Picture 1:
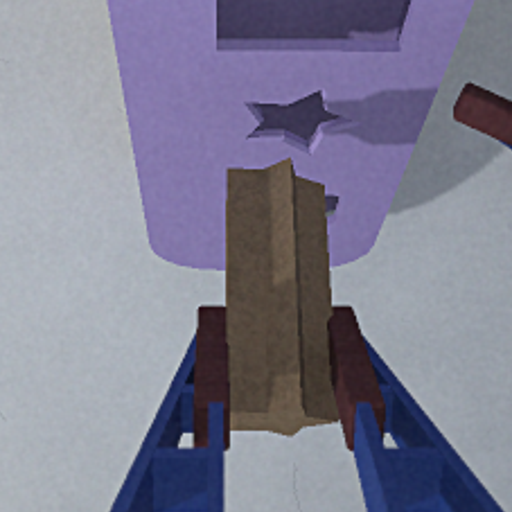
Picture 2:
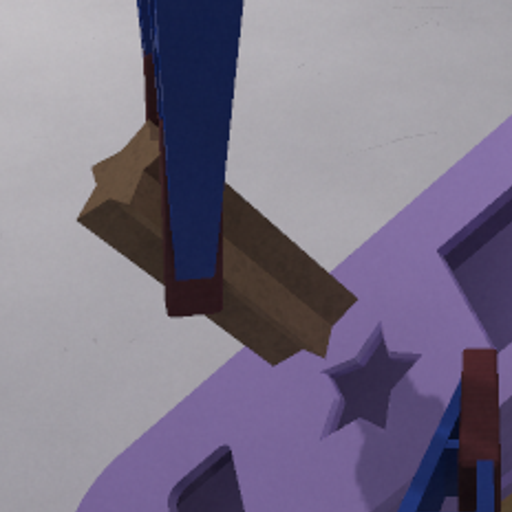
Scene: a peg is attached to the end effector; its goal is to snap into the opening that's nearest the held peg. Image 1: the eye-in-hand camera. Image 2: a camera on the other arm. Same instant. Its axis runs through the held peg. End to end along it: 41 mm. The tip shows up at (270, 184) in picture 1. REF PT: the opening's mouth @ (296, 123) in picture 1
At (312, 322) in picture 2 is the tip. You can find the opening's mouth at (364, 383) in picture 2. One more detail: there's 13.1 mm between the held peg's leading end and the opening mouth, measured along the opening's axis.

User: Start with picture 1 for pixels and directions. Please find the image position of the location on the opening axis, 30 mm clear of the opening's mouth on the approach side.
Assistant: (303, 278)

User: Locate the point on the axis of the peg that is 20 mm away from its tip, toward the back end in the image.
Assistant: (273, 290)

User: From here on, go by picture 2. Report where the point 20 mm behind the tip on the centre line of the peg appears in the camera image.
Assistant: (229, 254)

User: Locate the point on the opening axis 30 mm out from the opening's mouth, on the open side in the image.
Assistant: (238, 295)

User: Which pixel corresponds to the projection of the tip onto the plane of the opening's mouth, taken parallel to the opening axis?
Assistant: (362, 358)

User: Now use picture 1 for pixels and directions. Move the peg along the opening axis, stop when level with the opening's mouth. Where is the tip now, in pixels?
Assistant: (268, 119)

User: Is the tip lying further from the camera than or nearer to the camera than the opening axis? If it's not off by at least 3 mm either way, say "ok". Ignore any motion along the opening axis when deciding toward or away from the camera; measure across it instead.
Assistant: ok

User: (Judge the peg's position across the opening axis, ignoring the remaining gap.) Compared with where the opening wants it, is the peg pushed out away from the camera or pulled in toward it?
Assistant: Pulled in

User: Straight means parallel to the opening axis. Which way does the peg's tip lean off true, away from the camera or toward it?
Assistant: Away

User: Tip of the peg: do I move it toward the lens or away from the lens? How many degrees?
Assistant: Toward the lens, 3.0°

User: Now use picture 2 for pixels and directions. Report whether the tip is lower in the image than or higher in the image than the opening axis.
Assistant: Higher

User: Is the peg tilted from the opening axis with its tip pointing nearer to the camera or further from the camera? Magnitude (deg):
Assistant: 1.0° further
